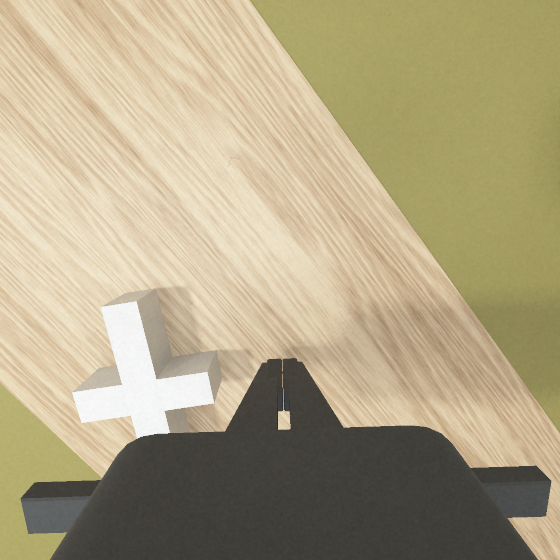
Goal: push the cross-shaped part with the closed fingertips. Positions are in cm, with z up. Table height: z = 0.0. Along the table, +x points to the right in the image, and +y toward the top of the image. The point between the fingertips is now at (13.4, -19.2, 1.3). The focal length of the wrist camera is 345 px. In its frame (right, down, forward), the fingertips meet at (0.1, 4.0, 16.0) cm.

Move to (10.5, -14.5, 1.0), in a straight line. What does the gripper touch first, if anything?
Nothing

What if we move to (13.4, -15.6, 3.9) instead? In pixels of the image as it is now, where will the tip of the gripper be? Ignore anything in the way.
(283, 307)

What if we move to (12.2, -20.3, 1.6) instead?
(256, 390)

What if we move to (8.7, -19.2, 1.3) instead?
(181, 366)

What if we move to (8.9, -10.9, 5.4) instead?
(136, 168)
